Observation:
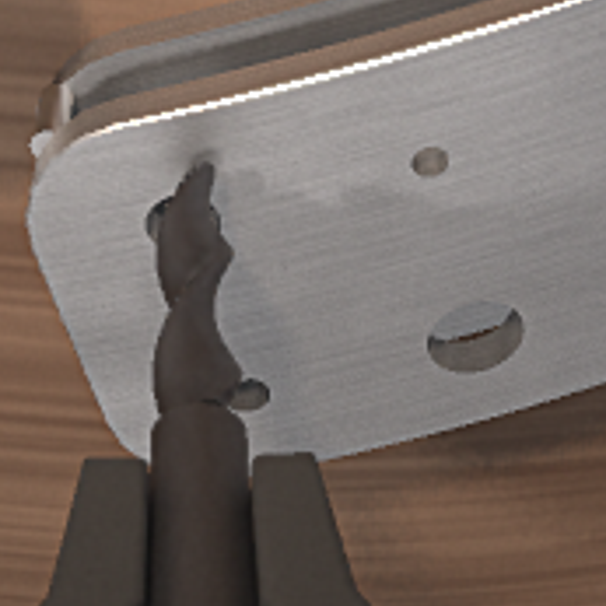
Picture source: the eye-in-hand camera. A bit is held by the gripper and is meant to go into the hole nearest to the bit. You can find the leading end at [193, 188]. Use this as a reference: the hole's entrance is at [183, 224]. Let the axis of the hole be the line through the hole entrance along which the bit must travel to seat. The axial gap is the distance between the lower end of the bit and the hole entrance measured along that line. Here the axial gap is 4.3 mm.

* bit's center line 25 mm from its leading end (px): [196, 298]
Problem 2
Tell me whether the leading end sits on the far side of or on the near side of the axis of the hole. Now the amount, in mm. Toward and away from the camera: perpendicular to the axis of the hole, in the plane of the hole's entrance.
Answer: 9.0 mm to the near side
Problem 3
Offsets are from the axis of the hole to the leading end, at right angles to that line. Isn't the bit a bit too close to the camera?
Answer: Yes
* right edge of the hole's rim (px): [221, 223]
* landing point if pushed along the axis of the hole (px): [193, 171]
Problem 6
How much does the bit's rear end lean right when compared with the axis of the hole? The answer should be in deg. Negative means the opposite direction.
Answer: 0
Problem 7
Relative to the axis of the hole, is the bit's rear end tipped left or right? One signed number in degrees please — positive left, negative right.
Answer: 0
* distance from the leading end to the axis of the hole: 9.1 mm
